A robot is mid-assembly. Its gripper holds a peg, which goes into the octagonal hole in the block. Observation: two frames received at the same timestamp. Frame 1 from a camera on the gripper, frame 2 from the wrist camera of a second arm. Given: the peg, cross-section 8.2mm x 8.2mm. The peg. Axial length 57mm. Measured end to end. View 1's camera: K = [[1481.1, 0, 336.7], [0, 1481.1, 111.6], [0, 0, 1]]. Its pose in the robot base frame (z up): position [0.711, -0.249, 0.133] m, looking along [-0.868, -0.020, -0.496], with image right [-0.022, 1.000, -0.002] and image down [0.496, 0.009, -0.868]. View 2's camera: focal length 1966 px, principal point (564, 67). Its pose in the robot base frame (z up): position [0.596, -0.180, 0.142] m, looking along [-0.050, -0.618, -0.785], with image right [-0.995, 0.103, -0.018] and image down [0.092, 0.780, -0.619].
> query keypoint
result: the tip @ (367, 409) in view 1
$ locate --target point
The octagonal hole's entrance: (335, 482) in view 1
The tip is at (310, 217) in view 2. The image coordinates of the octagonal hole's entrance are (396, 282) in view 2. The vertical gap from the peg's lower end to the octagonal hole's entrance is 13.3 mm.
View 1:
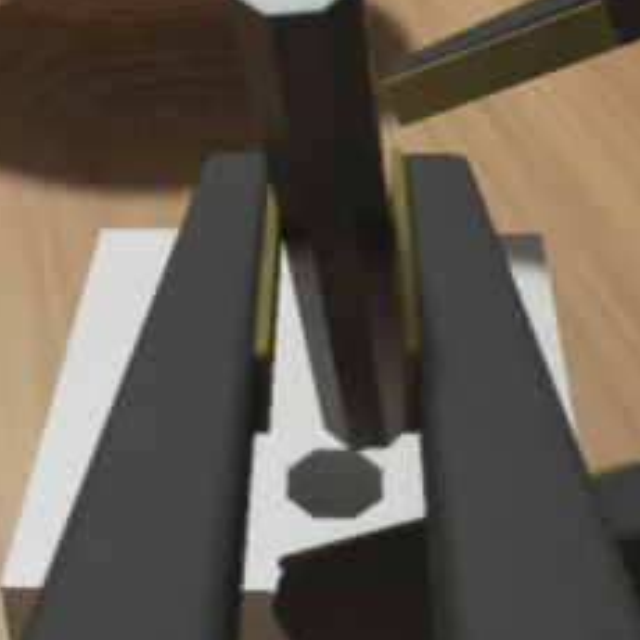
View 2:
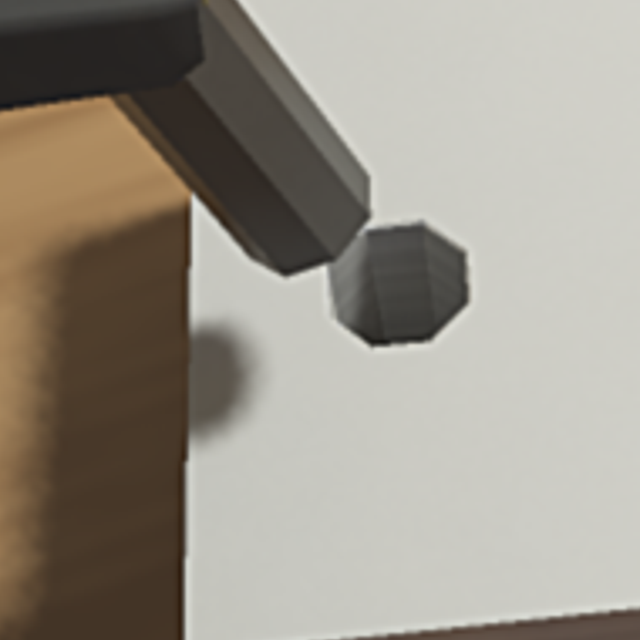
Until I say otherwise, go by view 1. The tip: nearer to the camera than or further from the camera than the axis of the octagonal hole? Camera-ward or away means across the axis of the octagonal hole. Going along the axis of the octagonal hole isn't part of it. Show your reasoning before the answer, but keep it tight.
View 1: tip at (367, 409), octagonal hole at (335, 482)
View 2: tip at (310, 217), octagonal hole at (396, 282)
Let g be the gap along the axis, d the offset away from view 1's camera, and s the offset to the right in view 1
s ≈ 3.1 mm
In view 1 it looks 6.5 mm out along the axis: 0.72 g + 0.69 d - 0.01 s = 6.5
In view 2 it looks -4.6 mm across the axis (right is positive): 1.0 d - 0.07 s = -4.6
Solving: g = 13.3 mm, d = -4.4 mm
So: nearer
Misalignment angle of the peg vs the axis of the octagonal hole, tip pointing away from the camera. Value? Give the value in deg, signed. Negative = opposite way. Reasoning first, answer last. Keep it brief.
If it were straight, the peg would be seen about 49° from end-on
It's seen about 29° from end-on
Its tail end leans 49 - 29 = 20° nearer to the camera, so its tip points further from the camera
So: 20
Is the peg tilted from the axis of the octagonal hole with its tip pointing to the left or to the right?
right
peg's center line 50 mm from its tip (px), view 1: (306, 39)
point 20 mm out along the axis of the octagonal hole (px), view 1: (334, 321)
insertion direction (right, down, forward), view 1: [0.00, 0.87, 0.50]
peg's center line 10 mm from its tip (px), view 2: (230, 119)
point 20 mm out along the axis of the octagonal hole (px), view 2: (368, 104)
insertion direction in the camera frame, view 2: [0.02, 0.62, 0.78]
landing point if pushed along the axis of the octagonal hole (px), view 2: (333, 328)
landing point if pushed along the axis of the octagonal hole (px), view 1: (366, 515)
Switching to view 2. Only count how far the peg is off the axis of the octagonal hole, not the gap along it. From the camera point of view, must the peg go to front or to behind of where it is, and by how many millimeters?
To behind, 2.6 mm
